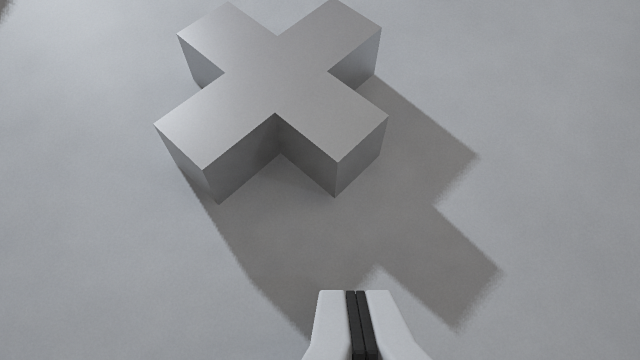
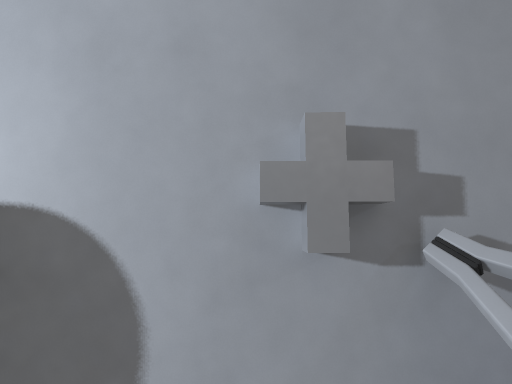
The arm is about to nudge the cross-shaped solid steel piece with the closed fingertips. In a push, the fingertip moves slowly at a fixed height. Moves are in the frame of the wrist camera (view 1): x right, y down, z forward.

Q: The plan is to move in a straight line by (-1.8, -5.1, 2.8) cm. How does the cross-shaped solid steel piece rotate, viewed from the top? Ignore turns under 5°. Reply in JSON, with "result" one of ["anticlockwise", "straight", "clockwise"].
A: {"result": "anticlockwise"}

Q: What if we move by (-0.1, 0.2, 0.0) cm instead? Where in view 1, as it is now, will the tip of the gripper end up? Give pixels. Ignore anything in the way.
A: (352, 321)
